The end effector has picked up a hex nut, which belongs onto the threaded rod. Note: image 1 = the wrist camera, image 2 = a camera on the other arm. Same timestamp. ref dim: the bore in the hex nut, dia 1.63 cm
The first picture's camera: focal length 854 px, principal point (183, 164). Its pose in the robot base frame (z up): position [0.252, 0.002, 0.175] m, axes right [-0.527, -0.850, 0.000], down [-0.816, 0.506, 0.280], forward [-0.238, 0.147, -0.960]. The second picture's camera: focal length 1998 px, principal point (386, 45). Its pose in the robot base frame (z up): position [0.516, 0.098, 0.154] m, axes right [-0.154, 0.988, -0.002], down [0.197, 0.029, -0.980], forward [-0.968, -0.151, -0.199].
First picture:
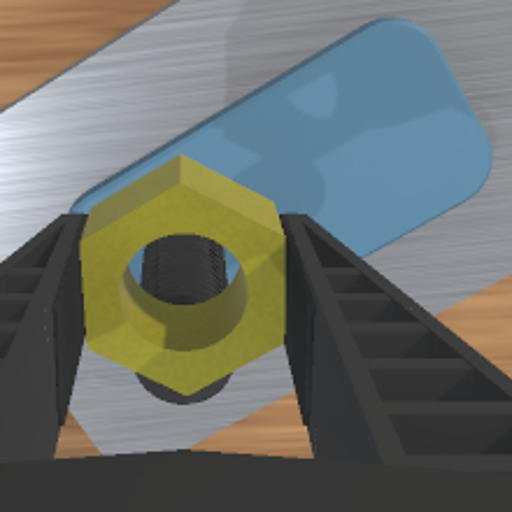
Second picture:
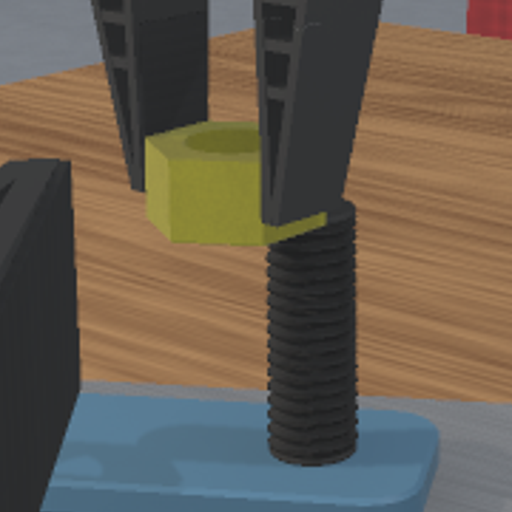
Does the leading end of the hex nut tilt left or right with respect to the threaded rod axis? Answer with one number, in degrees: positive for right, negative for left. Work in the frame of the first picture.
0.0

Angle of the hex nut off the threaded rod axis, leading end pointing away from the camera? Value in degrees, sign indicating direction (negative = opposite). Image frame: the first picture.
0.0

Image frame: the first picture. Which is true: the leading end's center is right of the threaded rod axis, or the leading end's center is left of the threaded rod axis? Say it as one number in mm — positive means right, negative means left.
0.0

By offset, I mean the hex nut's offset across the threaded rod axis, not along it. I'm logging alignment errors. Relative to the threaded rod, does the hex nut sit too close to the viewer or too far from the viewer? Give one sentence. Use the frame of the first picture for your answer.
It sits too close to the viewer.

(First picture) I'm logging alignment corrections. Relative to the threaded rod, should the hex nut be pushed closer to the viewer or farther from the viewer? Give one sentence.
It should be pushed farther from the viewer.

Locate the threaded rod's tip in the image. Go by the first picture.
(183, 361)

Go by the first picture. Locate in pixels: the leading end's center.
(183, 253)

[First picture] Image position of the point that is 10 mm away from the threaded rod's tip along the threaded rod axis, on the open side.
(183, 397)

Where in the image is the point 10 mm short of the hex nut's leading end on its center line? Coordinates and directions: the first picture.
(183, 282)

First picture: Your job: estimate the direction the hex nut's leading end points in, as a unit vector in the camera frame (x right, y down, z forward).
[0.00, -0.28, 0.96]

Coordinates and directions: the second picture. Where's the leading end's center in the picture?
(235, 222)

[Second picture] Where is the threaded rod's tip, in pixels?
(310, 206)

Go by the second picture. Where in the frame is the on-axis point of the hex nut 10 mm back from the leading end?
(234, 162)

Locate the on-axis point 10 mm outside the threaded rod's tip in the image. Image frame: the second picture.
(310, 148)

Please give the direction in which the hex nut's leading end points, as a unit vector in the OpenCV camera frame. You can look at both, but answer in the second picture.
[0.00, 0.98, 0.20]

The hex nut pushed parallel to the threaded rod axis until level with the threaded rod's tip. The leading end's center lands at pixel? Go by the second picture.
(235, 229)

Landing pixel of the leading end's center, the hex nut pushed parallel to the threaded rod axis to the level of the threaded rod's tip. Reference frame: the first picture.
(183, 249)
